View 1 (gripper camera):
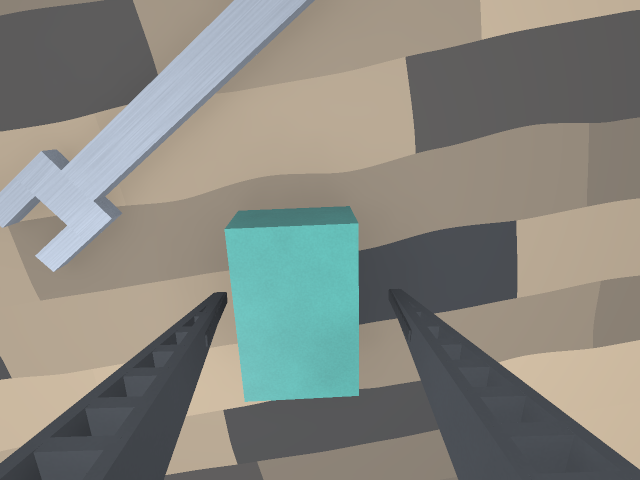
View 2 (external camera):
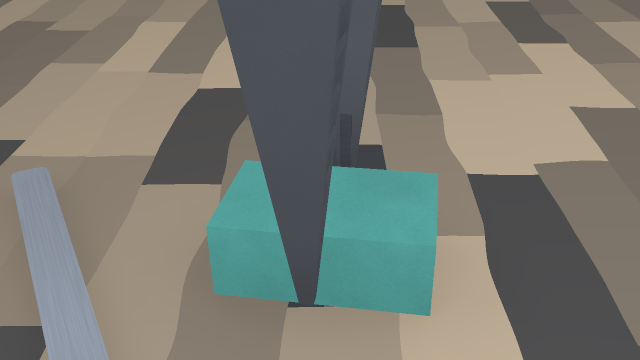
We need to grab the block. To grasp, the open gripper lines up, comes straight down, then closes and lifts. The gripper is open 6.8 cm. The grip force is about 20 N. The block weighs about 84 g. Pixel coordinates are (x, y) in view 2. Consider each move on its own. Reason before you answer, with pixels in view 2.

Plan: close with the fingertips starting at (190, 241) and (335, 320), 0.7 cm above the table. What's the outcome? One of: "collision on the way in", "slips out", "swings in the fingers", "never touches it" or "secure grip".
Way in: clear.
The fingers overlap it by 2.1 cm from their tips.
They meet a corner or a slope.
That's too steep for friction to hold.
Answer: slips out

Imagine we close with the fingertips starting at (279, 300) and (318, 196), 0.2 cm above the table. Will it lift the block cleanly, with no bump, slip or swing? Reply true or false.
Way in: clear.
The fingers overlap it by 2.5 cm from their tips.
Width at the pads: 4.6 cm
Once gripped, the pads press on it head-on.
Weight: about 84 g
Center of mass: (329, 231), 1.3 cm horizontally from the middle of where it's gripped
The pads can hold that.
Answer: true
